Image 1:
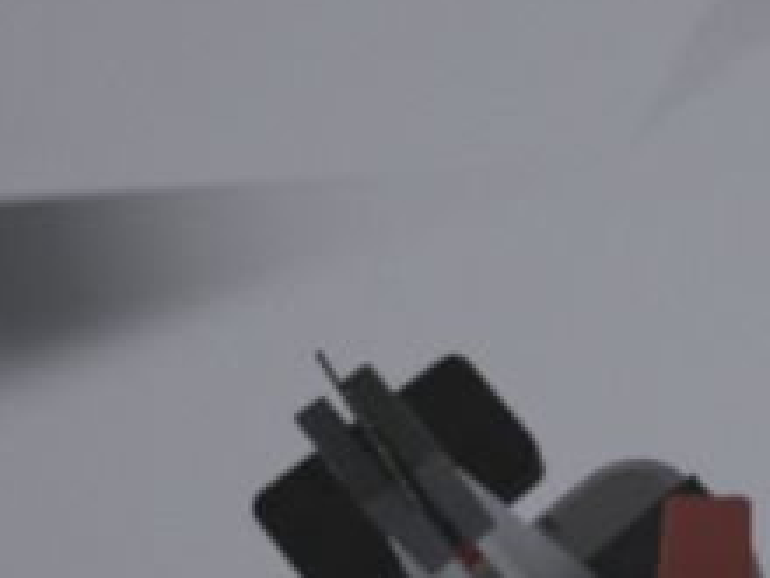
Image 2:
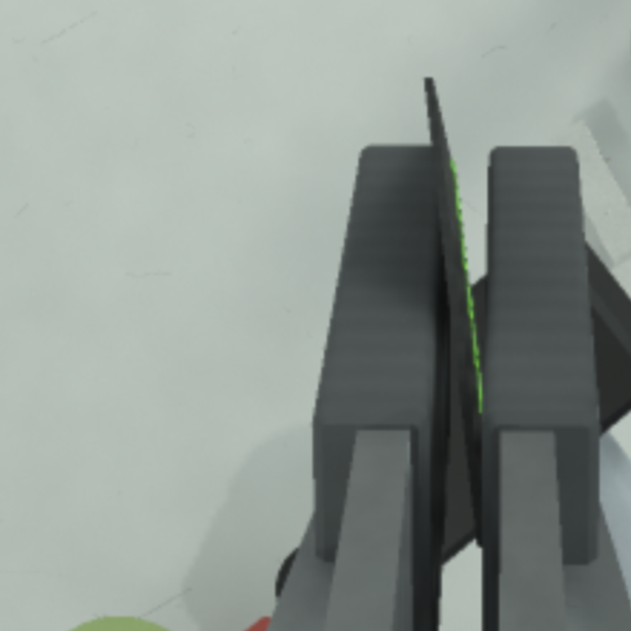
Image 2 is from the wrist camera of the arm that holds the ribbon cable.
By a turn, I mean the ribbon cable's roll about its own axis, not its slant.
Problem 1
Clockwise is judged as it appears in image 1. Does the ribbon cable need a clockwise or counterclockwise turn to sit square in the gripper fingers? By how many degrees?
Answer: Counterclockwise, 7 degrees
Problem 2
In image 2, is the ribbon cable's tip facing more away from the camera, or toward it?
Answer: Away
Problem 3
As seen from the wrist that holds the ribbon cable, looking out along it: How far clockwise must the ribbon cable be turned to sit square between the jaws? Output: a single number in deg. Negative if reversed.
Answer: 7
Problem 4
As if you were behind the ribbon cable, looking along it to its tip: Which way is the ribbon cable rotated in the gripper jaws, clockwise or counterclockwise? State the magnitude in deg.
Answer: Counterclockwise, 7 degrees
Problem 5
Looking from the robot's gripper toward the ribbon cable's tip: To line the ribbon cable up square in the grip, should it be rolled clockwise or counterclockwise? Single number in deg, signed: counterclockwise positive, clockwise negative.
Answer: -7
